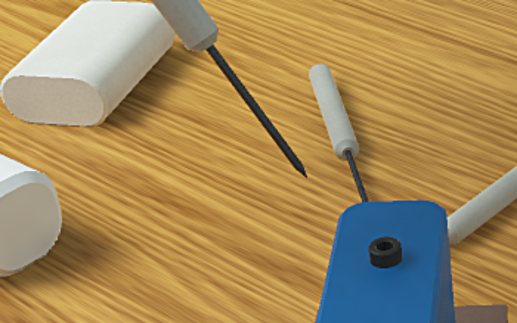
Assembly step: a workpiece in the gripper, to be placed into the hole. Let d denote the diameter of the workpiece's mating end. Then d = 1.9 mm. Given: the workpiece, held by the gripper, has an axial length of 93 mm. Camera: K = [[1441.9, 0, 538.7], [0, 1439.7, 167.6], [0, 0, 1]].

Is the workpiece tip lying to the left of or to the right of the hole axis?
left
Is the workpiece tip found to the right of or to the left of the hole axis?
left
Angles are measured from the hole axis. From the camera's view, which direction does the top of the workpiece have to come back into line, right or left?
Right
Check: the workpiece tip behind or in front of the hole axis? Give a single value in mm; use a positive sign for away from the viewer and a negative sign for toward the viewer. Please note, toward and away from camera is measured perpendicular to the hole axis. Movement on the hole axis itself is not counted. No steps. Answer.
8
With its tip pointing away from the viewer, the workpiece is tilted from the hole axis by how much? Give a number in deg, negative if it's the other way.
-19
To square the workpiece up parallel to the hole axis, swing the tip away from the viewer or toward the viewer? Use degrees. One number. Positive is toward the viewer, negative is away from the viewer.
-19
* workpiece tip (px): [306, 177]
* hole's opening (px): [384, 244]
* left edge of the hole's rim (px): [376, 245]
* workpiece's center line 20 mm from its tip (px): [249, 100]
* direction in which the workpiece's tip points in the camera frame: [0.55, 0.79, 0.25]
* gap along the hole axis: 14 mm
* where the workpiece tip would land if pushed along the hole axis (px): [314, 233]
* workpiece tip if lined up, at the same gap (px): [378, 188]
